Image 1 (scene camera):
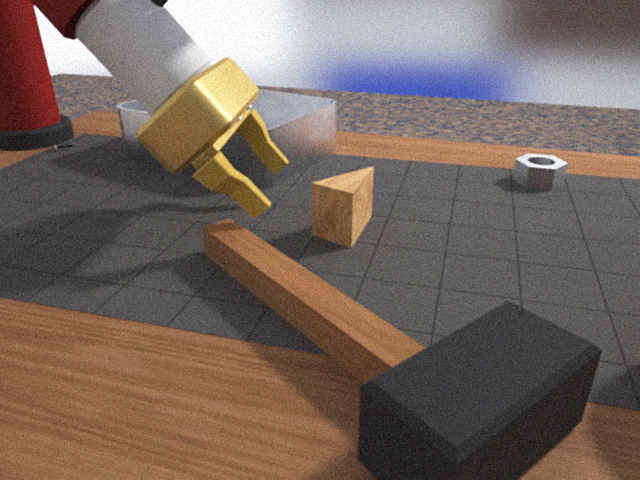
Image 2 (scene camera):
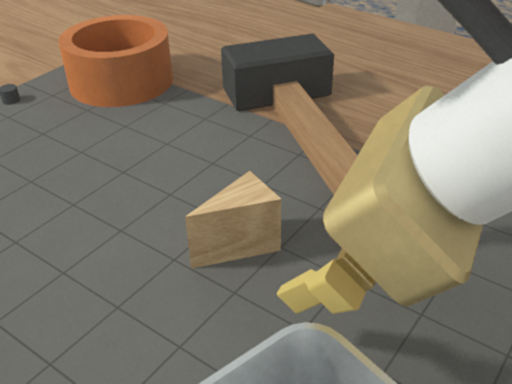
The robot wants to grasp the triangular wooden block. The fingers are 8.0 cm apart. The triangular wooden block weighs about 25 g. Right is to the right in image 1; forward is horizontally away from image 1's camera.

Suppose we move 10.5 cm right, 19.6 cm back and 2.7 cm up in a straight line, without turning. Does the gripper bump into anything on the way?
Yes
